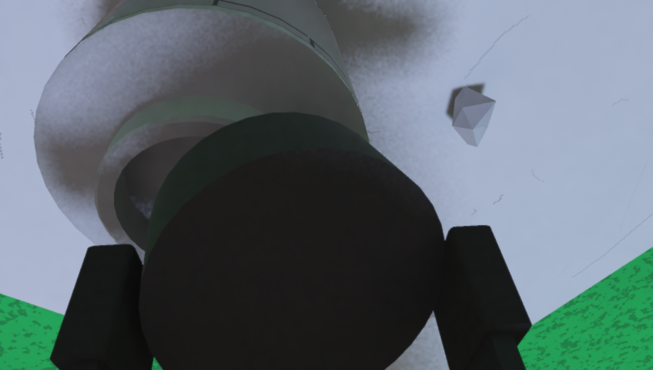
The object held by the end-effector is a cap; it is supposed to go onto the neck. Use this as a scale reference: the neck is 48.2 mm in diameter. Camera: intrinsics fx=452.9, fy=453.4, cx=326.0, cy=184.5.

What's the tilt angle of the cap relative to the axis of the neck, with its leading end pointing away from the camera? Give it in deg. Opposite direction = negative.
+13
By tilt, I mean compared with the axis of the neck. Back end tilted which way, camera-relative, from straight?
Toward the camera.
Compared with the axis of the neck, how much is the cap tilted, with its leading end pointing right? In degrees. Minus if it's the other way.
-8
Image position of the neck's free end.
(205, 211)
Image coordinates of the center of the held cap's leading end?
(282, 234)
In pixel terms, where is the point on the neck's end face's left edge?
(98, 204)
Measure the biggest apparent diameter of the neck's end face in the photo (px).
209
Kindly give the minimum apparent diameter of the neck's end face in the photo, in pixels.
157
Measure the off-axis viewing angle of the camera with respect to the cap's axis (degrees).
31
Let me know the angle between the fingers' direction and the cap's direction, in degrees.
24
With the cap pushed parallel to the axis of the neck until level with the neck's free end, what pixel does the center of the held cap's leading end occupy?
(281, 207)
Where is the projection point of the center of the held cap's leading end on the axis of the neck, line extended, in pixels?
(200, 238)
